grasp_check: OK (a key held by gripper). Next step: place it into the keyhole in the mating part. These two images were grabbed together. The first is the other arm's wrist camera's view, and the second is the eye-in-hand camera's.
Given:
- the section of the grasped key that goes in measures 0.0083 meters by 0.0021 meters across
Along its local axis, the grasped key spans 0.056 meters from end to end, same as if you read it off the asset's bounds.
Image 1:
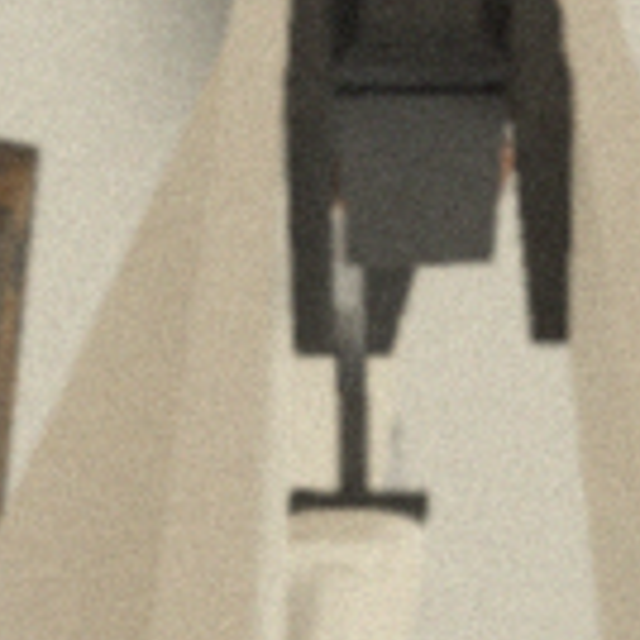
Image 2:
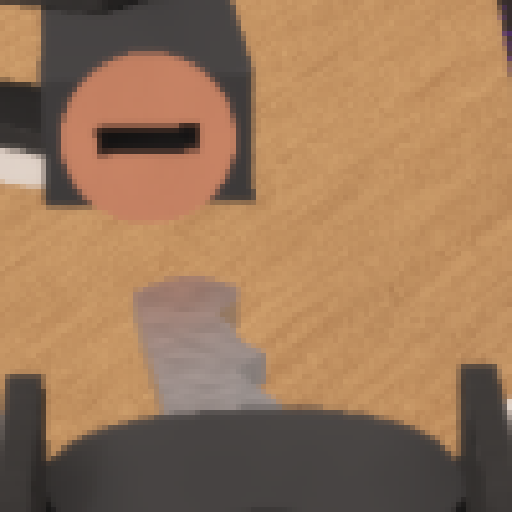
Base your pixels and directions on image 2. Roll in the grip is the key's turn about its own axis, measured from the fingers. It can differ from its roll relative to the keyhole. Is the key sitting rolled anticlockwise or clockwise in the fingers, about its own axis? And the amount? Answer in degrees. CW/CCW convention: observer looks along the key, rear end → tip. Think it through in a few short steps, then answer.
Across its tip, its midline runs from (168, 291) to (201, 290)
Square in the fingers, that would run from (168, 291) to (201, 290)
So it's rolled about 0°
Answer: 0 degrees
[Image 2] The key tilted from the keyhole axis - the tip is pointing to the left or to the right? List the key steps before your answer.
Tip at (185, 291)
30 mm back along its center line: (228, 424)
If it were straight, that would be at (204, 422)
The difference has a component of 24.2 px to the right
At about 15.4 px/mm, that's 24.2 / 15.4 = 1.6 mm
Its rear end leans asin(1.6 / 30) = 3° that way, so its tip points to the left
Answer: left
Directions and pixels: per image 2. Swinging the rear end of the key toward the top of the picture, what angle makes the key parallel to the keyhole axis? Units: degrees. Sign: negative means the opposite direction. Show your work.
Tip at (185, 291)
30 mm back along its center line: (228, 424)
If it were straight, that would be at (204, 422)
The difference has a component of 1.8 px toward the bottom of the picture
At about 14.58 px/mm, that's 1.8 / 14.58 = 0.1 mm
Its rear end leans asin(0.1 / 30) = 0° that way
Answer: 0
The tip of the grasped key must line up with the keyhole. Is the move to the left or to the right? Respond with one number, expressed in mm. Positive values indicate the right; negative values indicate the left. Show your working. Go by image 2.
Tip at (185, 291), keyhole at (148, 139)
Gap along the axis ≈ 24.3 mm
Pushed straight in, it lands at (172, 207)
Its miss has a component of 24.3 px to the right
Scale that way ≈ 12.17 px/mm
Offset = 24.3 / 12.17 = 2.0 mm
Answer: -2.0
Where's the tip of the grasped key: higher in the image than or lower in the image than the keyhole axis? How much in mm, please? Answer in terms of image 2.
5.7 mm lower
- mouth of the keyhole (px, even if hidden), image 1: (416, 160)
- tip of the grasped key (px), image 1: (347, 249)
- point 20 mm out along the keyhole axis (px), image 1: (415, 251)
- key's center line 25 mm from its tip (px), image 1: (350, 328)
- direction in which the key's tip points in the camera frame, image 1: [-0.01, -0.38, -0.93]
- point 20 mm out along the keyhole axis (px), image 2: (156, 201)
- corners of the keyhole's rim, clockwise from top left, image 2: (95, 126), (200, 123), (200, 151), (96, 155)
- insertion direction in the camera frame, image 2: [-0.05, -0.36, 0.93]
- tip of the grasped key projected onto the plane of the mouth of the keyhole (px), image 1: (340, 139)
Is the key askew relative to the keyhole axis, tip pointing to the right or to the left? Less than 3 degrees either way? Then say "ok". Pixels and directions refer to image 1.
ok
